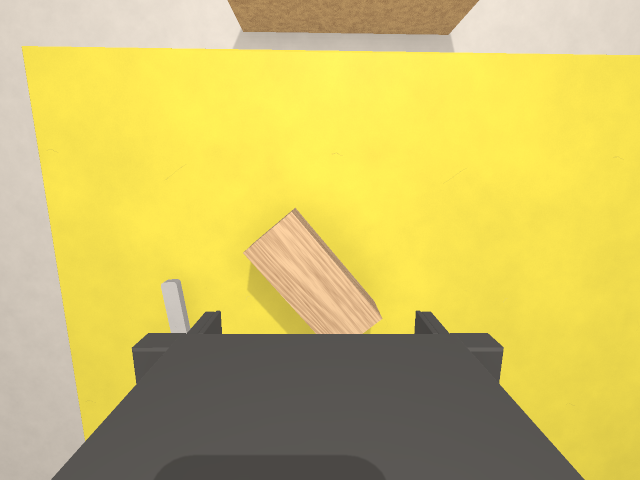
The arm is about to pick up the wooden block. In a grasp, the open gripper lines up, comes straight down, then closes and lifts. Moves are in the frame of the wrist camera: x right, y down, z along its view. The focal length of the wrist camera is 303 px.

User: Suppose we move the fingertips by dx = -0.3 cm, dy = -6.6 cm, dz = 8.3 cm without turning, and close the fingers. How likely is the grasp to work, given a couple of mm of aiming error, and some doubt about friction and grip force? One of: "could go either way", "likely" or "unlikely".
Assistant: unlikely

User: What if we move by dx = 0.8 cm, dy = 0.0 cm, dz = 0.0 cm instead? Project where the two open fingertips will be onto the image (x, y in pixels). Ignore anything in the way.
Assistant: [238, 331] and [430, 331]

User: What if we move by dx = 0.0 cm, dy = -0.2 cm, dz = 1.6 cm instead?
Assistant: [230, 319] and [405, 319]
